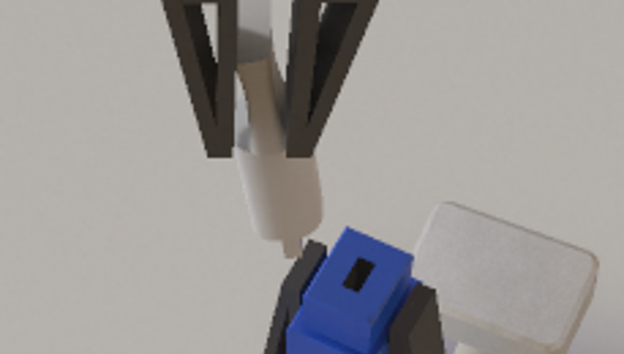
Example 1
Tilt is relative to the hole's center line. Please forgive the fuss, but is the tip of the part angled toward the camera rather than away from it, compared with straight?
Yes

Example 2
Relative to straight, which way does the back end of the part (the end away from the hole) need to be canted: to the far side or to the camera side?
Camera side

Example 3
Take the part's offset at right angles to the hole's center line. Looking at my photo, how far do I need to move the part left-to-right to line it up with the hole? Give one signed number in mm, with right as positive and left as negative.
+8.7 mm

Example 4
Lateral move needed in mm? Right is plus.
8.7 mm

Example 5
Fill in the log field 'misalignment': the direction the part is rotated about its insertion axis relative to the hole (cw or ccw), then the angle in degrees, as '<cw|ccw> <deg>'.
ccw 29.6

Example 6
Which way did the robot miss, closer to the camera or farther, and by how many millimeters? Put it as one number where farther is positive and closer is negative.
-2.1 mm

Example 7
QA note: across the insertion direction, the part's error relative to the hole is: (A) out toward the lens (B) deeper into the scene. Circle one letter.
A

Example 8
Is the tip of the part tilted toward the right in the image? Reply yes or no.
yes

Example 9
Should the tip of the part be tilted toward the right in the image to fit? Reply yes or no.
no

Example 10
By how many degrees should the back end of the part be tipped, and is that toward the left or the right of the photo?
9.1°, toward the right.
